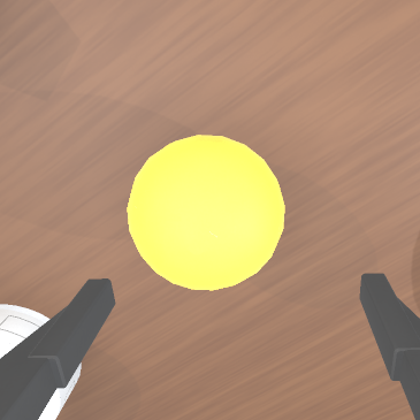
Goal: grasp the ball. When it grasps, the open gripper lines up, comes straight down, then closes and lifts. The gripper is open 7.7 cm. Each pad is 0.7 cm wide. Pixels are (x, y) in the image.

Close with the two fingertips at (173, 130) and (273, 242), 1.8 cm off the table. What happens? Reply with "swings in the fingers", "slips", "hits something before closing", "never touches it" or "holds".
holds
